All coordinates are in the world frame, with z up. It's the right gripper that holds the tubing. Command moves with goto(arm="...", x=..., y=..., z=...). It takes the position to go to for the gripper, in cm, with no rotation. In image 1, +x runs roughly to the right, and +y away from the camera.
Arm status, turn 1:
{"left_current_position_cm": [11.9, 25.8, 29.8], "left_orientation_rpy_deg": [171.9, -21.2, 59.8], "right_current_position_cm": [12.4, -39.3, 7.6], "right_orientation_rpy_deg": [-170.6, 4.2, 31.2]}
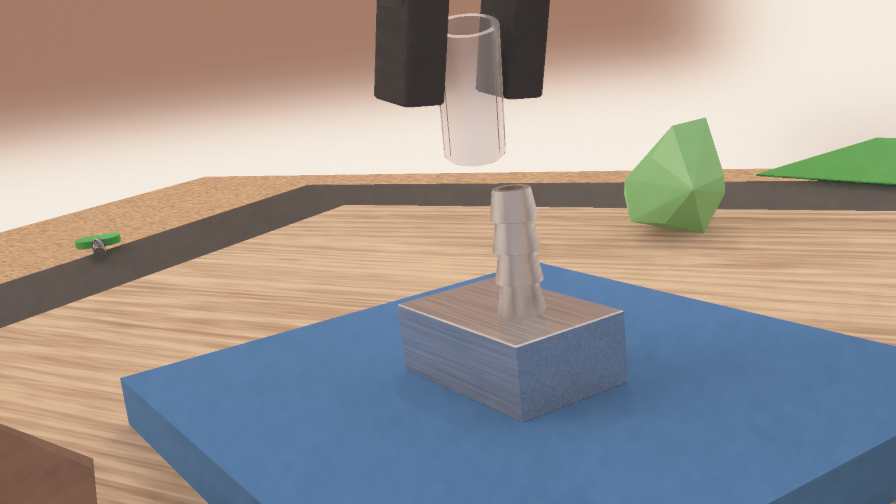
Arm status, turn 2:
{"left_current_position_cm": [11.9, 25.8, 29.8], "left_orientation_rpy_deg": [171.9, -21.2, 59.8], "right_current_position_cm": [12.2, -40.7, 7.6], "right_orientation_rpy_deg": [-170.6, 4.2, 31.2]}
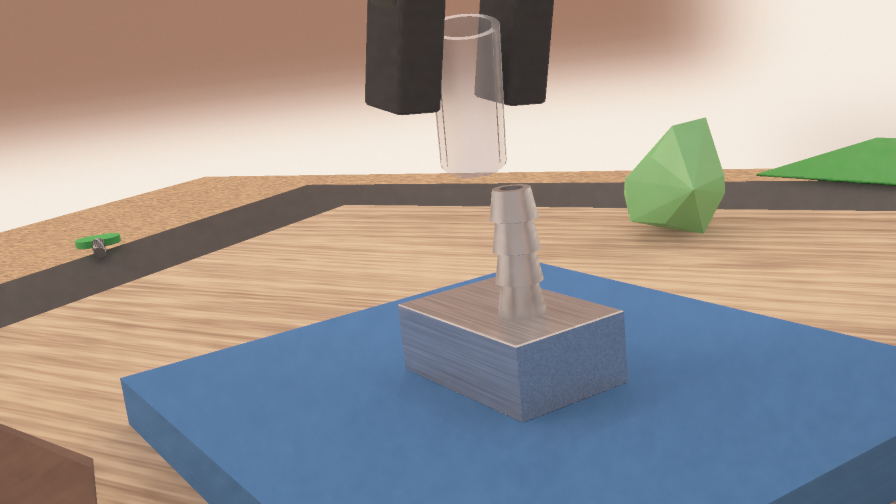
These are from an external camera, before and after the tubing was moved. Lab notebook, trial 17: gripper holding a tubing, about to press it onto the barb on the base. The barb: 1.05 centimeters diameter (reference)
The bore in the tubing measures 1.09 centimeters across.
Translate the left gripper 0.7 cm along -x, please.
goto(arm="left", x=11.2, y=25.8, z=29.8)
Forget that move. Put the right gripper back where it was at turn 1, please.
goto(arm="right", x=12.4, y=-39.3, z=7.6)
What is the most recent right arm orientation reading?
[-170.6, 4.2, 31.2]
